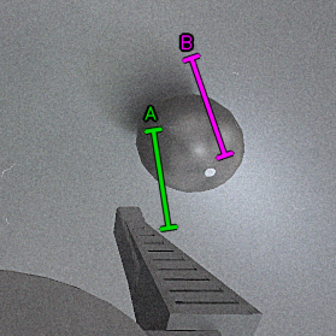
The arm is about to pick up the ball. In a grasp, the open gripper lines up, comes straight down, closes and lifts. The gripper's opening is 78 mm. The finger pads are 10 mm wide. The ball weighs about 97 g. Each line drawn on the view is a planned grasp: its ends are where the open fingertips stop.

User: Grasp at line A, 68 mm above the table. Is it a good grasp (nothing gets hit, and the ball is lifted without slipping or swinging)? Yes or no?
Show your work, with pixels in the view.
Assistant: Open fingertips: (153, 130) and (168, 228)
Way in: clear.
Between the pads: nothing. They close 12 mm short of it.
Answer: No
